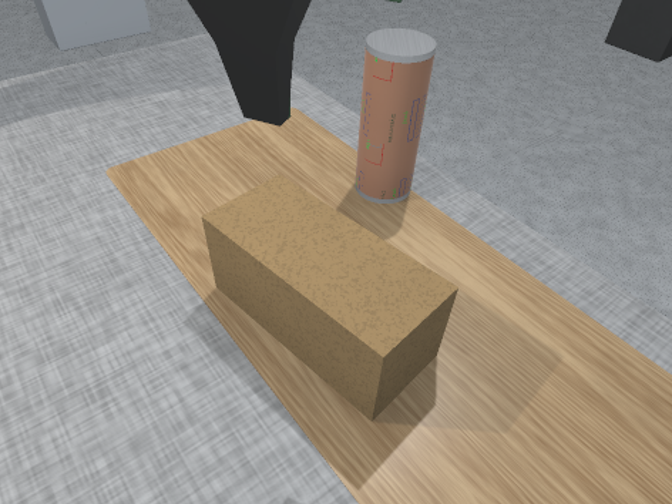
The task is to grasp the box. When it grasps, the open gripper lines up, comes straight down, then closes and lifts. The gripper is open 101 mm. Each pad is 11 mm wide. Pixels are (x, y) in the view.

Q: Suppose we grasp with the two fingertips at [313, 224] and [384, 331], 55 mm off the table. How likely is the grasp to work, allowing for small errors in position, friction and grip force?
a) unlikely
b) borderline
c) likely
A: a
